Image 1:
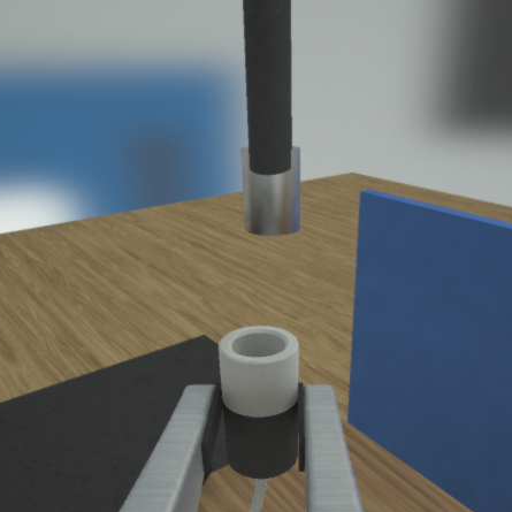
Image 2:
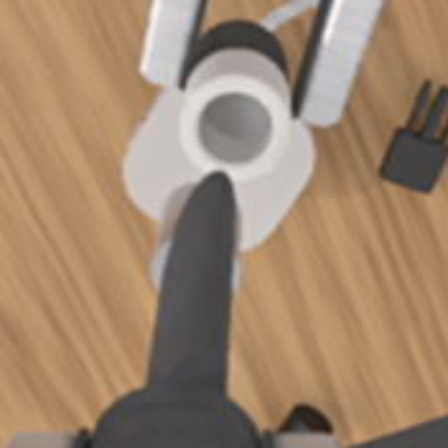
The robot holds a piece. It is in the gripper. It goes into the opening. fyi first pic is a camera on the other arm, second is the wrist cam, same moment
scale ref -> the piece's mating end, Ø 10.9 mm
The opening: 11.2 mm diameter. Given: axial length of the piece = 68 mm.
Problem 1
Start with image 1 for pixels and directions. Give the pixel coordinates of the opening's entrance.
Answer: [258, 342]
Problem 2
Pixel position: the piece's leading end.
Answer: [272, 229]
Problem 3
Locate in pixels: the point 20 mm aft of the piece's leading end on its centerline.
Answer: [270, 117]
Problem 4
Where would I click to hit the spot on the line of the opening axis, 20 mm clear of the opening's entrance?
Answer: [255, 248]
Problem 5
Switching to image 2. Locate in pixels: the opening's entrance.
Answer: [235, 130]
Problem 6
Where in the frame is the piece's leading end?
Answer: [201, 216]
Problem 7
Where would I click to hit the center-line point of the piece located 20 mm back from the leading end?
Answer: [193, 294]
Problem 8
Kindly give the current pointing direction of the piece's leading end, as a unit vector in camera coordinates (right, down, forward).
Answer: [0.01, -0.56, 0.83]
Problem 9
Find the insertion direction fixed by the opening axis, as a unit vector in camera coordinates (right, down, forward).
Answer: [0.00, -0.51, 0.86]
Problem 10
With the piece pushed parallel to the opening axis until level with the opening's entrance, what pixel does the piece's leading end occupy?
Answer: [207, 153]
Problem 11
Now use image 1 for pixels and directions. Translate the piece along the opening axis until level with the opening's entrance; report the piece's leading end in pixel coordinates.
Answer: [274, 332]
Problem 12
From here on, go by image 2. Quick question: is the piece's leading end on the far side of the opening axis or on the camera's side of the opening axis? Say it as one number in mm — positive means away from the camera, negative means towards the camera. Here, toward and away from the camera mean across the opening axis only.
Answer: 4.0
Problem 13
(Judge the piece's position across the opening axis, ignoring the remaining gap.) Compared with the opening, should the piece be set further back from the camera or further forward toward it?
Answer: Further forward
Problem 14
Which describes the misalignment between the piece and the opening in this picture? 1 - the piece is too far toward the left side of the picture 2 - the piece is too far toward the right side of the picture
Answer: 1
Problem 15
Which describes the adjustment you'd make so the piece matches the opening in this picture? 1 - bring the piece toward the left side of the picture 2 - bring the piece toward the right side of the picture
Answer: 2
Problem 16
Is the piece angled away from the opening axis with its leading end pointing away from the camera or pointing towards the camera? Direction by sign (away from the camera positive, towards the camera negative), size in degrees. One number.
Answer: -3
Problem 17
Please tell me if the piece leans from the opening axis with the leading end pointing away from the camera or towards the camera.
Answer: Towards
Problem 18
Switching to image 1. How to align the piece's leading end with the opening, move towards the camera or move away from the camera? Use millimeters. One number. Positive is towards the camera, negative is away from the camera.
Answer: 4.5
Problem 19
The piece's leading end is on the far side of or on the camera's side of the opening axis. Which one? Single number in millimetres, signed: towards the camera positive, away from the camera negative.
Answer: -4.5
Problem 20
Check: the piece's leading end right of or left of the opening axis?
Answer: Right
